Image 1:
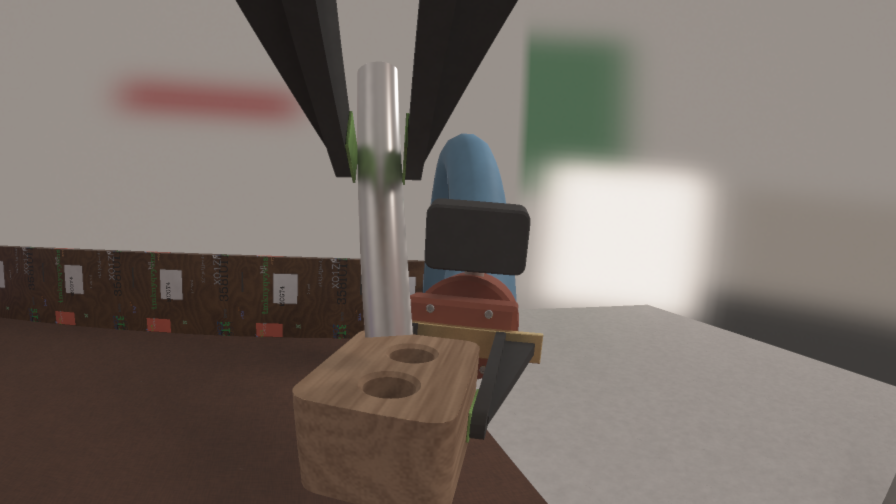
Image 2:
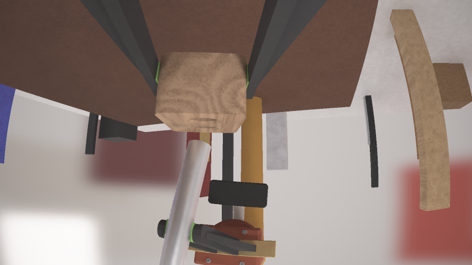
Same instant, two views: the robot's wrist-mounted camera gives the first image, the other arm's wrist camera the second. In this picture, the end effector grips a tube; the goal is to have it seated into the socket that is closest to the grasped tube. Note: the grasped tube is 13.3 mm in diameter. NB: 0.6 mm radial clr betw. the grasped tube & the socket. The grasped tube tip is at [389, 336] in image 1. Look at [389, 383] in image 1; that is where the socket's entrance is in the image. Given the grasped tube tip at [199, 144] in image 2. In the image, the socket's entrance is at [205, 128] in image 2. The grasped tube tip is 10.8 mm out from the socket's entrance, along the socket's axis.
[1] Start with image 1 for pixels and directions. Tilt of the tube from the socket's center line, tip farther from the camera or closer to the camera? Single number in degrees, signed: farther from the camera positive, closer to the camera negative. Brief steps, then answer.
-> If it were straight, the tube would be seen about 70° from end-on
It's seen about 90° from end-on
Its back end leans 90 - 70 = 20° farther from the camera, so its tip points closer to the camera
=> -20

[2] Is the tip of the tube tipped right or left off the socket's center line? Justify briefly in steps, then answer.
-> Tip at [389, 336]
50 mm back along its center line: [379, 165]
If it were straight, that would be at [396, 151]
The difference has a component of 16.9 px left
At about 3.57 px/mm, that's 16.9 / 3.57 = 4.7 mm
Its back end leans asin(4.7 / 50) = 5° that way, so its tip points right
=> Right

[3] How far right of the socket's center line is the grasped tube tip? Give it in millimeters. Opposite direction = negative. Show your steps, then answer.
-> Tip at [389, 336], socket at [389, 383]
Gap along the axis ≈ 10.8 mm
Pushed straight in, it lands at [388, 371]
Its miss has a component of 1.0 px left
Scale that way ≈ 3.62 px/mm
Offset = 1.0 / 3.62 = 0.3 mm
=> -0.3

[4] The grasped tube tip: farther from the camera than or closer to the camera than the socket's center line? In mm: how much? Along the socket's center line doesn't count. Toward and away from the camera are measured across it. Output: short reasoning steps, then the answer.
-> Image 1: tip at [389, 336], socket at [389, 383]
Image 2: tip at [199, 144], socket at [205, 128]
Let g be the gap along the axis, d the offset away from image 1's camera, and s the offset to the right in image 1
s ≈ -0.3 mm
In image 1 it looks 13.2 mm out along the axis: 0.9 g + 0.44 d = 13.2
In image 2 it looks 9.5 mm out along the axis: 0.99 g - 0.15 d - 0.05 s = 9.5
Solving: g = 10.8 mm, d = 7.9 mm
=> Farther, 7.9 mm

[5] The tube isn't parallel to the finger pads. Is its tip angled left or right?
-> Right
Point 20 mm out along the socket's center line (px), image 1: [390, 312]
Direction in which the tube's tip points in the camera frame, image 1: [0.08, 0.98, -0.18]
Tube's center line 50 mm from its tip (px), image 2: [178, 231]
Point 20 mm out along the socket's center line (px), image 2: [204, 161]
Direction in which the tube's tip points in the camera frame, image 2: [0.17, -0.88, 0.44]
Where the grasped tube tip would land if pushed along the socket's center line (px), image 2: [200, 126]

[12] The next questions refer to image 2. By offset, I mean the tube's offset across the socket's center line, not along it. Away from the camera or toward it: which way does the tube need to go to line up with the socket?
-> away

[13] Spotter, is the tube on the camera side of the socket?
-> Yes
